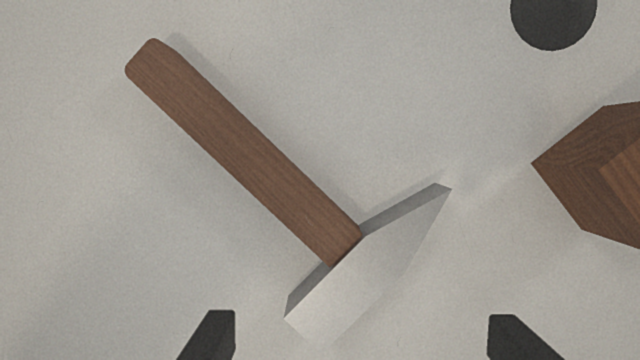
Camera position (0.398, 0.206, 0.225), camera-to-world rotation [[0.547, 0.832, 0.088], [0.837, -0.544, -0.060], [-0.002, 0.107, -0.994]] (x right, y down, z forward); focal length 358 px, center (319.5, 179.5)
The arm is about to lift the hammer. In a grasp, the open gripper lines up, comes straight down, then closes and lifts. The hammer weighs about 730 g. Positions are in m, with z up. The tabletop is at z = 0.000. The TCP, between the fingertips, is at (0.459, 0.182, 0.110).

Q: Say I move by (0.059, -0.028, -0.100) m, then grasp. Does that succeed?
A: No
